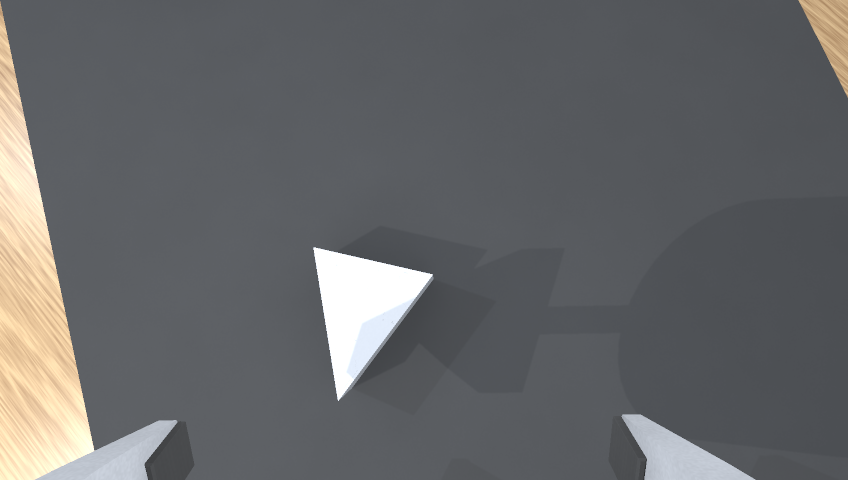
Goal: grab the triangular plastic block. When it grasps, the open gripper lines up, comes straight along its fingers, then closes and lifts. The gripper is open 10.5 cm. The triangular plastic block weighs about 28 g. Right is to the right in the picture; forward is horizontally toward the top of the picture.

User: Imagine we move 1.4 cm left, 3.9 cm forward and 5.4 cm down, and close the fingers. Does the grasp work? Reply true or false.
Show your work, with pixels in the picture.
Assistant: Open fingertips: (236, 295) and (512, 290)
Their height above the table: 1.9 cm
Way in: clear.
The fingers overlap it by 1.2 cm from their tips.
Width at the pads: 4.0 cm
Once gripped, the pads press on it about 25° from head-on.
Weight: about 28 g
Center of mass: (366, 306)
The pads can hold that.
Answer: true

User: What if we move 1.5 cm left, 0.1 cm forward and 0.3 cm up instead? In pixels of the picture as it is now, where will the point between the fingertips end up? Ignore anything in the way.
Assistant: (334, 440)

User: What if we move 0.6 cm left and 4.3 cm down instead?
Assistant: (390, 404)

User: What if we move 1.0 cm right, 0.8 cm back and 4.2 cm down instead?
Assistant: (436, 430)

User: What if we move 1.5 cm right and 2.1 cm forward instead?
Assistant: (458, 354)

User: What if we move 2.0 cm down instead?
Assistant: (403, 420)

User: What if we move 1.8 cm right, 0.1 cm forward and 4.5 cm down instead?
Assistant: (462, 402)
